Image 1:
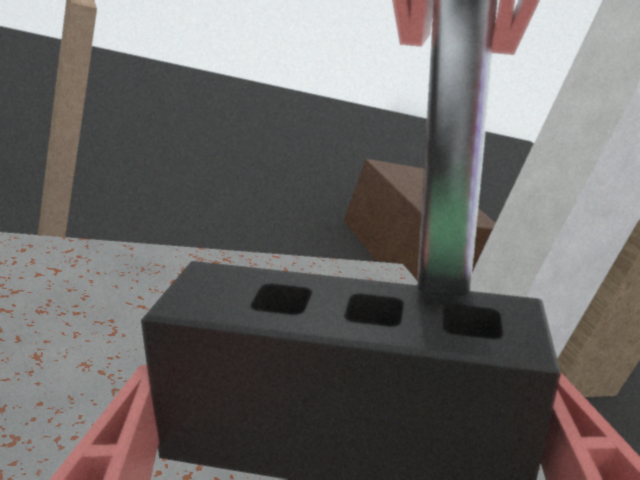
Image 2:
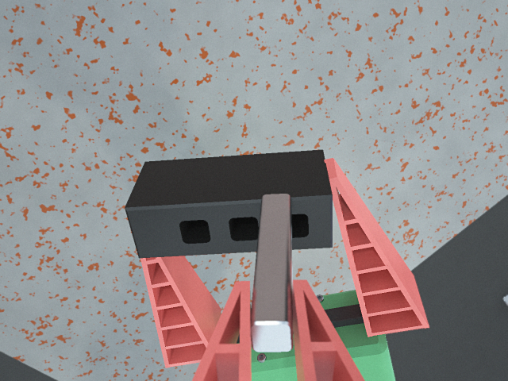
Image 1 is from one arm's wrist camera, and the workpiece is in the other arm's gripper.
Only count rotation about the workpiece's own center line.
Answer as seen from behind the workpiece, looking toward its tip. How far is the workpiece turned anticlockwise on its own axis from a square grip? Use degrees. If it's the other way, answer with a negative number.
4
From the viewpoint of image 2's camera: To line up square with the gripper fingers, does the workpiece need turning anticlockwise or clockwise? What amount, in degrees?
4 degrees clockwise
